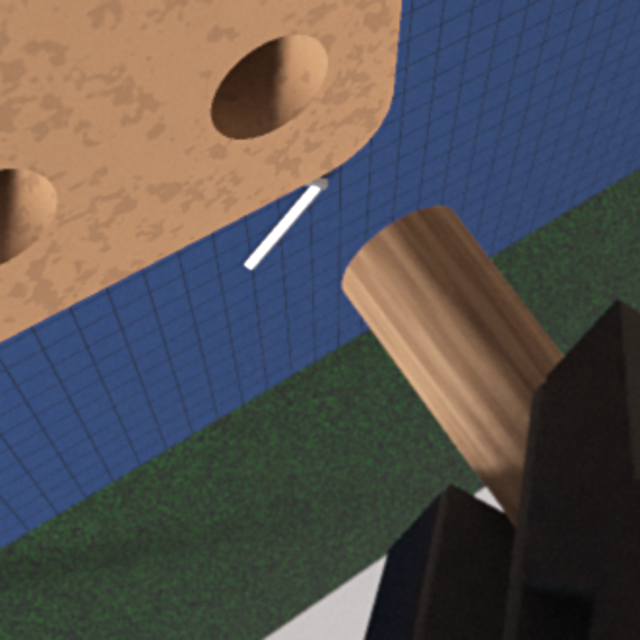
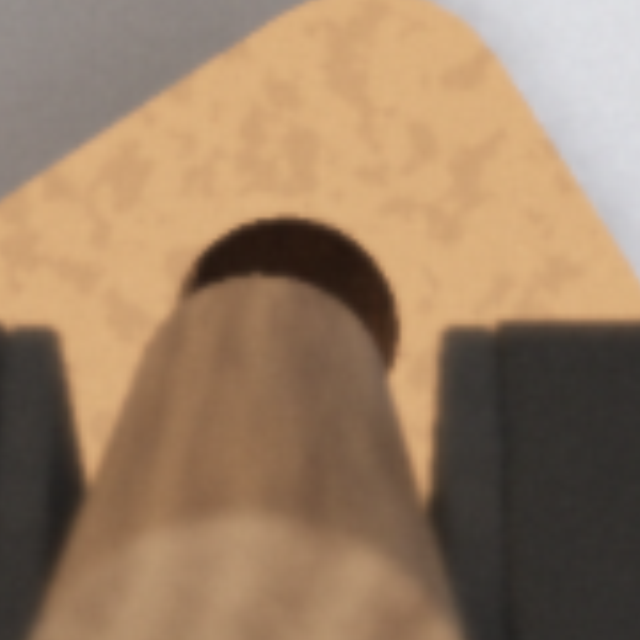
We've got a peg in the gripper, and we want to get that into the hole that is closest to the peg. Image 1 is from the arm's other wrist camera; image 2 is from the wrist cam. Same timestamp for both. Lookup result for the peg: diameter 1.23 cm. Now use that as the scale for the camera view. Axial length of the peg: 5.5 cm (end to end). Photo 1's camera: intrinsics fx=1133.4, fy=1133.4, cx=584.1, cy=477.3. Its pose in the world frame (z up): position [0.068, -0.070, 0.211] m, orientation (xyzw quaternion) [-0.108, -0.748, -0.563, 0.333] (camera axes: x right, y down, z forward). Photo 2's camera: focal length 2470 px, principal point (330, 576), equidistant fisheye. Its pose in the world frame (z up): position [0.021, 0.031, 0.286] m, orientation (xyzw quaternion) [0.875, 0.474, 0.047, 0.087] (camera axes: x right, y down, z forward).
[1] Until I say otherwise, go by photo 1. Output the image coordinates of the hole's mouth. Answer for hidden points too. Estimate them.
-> (270, 88)
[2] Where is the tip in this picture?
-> (400, 253)
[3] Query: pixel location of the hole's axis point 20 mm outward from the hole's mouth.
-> (397, 246)
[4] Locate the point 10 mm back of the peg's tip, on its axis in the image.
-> (464, 338)
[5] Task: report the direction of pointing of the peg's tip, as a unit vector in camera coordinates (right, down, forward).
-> [-0.59, -0.79, 0.16]
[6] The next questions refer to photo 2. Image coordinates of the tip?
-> (260, 404)
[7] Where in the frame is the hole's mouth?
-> (285, 330)
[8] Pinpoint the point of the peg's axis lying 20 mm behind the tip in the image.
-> (257, 485)
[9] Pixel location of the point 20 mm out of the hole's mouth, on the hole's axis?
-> (277, 371)
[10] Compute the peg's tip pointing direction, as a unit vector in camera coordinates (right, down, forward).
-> [-0.02, -0.23, 0.97]
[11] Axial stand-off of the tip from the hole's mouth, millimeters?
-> 21.4 mm
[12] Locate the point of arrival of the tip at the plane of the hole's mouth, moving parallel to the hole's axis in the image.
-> (271, 355)
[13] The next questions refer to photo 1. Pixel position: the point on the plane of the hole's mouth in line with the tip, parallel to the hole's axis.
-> (263, 82)
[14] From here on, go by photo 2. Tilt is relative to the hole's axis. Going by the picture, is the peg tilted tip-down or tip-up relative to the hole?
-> tip-up
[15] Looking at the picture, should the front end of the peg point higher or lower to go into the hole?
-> lower
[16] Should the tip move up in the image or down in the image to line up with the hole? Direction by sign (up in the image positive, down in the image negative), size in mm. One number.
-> 1.4
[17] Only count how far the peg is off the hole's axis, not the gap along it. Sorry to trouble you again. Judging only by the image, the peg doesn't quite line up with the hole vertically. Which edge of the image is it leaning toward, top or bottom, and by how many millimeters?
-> Bottom, 1.4 mm
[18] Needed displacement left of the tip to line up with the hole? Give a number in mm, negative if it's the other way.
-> -0.8
